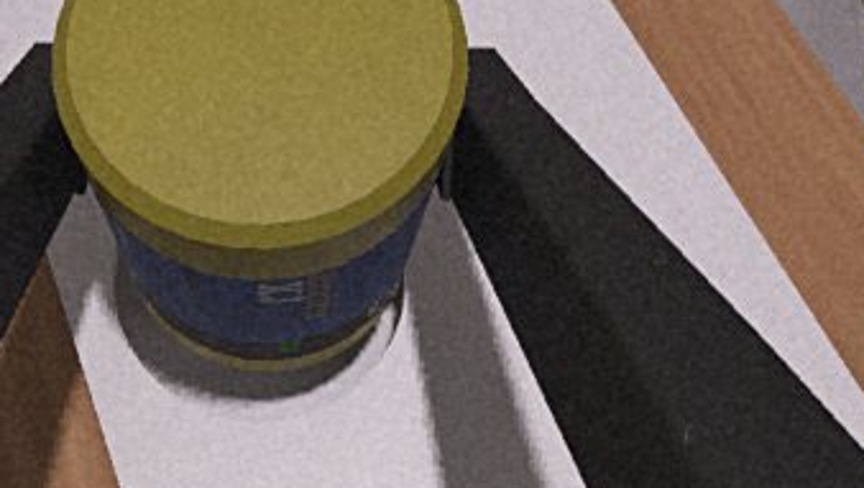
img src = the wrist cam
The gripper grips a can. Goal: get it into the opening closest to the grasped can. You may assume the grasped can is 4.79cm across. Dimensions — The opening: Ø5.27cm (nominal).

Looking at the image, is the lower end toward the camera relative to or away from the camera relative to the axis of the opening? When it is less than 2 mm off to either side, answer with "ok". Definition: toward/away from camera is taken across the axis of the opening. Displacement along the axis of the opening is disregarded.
away
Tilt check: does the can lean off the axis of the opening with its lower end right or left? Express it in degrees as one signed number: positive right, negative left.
0
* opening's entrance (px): (258, 267)
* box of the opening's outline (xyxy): [112, 130, 406, 422]
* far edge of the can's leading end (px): (262, 111)
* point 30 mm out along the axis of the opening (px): (255, 213)
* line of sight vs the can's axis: 17°
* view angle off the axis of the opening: 16°
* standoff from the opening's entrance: 11.1 mm
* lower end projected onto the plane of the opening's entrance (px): (267, 248)
